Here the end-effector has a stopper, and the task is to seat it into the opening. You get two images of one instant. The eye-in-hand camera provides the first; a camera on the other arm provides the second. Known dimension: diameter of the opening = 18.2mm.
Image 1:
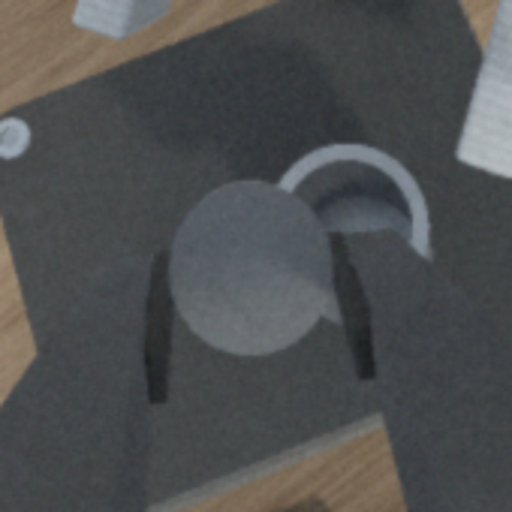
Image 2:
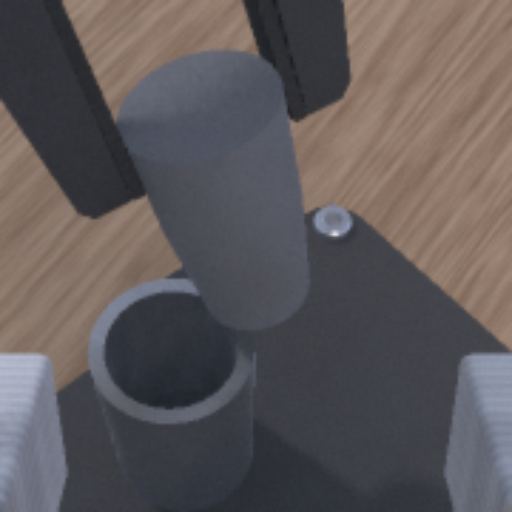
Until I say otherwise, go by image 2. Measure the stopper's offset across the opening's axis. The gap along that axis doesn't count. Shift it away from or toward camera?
Toward
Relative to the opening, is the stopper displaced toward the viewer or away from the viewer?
Away from the viewer
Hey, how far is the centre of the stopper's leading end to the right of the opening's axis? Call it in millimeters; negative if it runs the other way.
12
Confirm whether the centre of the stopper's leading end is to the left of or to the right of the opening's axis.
Right
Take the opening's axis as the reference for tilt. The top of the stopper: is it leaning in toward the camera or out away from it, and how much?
Out away from the camera, 10 degrees
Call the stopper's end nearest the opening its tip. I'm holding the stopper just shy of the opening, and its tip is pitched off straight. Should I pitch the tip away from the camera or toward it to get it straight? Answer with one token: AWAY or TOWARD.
AWAY
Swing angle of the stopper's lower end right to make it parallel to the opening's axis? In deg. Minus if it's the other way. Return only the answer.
-12
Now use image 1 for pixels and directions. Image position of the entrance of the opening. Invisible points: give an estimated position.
(347, 225)
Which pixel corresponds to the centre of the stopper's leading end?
(248, 241)
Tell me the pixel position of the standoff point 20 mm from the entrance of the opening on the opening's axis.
(336, 202)
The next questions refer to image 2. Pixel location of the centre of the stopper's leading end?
(257, 288)
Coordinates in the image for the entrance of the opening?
(171, 348)
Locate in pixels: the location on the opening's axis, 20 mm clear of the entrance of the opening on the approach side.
(159, 265)
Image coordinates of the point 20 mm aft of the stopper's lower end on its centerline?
(222, 178)
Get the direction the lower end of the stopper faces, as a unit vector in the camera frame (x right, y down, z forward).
[0.21, 0.56, 0.80]
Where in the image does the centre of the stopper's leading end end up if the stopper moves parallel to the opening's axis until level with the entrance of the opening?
(256, 304)
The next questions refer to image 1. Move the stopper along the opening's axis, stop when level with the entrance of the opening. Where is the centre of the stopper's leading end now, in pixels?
(252, 245)
